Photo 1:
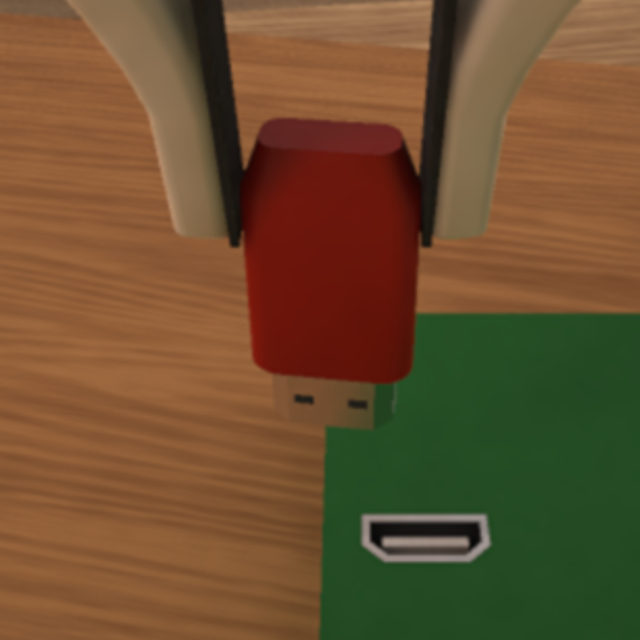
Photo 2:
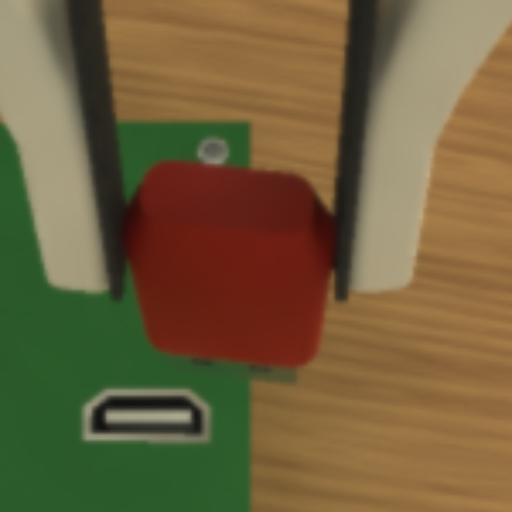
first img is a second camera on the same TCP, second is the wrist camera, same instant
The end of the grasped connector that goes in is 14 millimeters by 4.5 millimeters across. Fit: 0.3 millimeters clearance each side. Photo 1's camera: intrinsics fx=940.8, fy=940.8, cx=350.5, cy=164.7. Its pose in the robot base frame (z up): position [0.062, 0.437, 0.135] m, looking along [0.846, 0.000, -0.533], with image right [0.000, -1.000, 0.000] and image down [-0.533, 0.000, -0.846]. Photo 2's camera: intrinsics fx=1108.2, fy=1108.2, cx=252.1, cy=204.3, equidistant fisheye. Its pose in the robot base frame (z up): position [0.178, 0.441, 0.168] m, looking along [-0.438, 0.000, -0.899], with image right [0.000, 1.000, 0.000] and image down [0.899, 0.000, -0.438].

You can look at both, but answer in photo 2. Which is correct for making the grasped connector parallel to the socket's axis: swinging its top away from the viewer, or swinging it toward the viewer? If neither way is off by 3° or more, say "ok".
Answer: ok

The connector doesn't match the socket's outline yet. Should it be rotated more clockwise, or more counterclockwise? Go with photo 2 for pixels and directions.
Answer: It should be rotated more counterclockwise.

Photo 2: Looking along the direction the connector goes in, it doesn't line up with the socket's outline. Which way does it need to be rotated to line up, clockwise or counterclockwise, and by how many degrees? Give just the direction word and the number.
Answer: counterclockwise 7

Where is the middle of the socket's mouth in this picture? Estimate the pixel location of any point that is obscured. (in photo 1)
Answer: (425, 538)

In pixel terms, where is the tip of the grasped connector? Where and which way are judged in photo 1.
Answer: (333, 412)

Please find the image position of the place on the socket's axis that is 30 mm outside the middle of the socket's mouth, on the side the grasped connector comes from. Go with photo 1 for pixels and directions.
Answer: (436, 370)

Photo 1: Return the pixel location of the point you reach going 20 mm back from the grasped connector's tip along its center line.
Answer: (332, 282)

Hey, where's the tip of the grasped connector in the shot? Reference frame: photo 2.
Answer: (234, 358)

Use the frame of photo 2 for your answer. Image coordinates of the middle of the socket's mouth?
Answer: (147, 414)

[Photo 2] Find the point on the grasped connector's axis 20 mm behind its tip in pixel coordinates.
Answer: (231, 287)

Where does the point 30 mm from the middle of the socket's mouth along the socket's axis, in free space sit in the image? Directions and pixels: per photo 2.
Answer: (121, 340)

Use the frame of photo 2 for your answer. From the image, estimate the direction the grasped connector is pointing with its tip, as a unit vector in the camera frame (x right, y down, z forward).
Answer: [0.00, 0.46, 0.89]

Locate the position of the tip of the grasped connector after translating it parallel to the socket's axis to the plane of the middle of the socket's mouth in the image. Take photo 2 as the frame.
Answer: (237, 414)

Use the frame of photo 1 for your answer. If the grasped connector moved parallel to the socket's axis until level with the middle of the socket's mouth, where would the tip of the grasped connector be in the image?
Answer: (335, 539)
